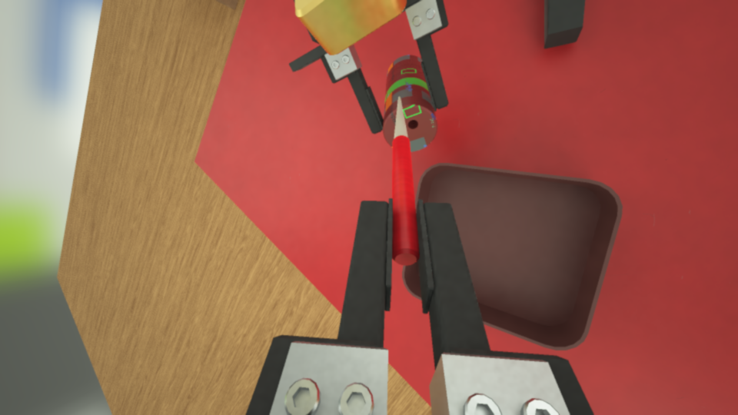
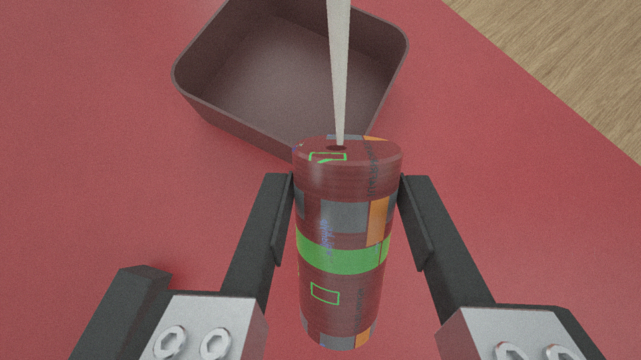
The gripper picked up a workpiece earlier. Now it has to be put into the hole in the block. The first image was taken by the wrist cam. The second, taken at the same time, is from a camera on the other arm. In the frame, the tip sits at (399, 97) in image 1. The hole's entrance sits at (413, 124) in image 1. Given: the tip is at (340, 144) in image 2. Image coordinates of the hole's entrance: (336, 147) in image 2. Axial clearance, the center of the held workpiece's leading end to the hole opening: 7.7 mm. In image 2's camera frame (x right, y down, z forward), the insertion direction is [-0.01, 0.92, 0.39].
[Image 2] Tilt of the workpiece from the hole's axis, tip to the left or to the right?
right
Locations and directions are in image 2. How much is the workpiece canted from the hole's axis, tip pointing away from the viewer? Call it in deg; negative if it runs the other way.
6
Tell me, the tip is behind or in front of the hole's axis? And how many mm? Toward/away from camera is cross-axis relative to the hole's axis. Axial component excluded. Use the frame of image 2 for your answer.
in front, 25.8 mm
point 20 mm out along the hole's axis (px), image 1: (414, 141)
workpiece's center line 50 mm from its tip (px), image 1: (400, 138)
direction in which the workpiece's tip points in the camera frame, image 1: [0.07, -0.70, 0.71]
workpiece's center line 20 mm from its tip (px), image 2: (338, 35)
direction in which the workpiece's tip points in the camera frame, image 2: [0.05, 0.88, 0.48]
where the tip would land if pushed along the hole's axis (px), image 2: (338, 176)
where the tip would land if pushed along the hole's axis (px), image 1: (399, 91)
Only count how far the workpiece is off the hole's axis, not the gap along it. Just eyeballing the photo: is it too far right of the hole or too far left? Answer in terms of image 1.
It's too far left.
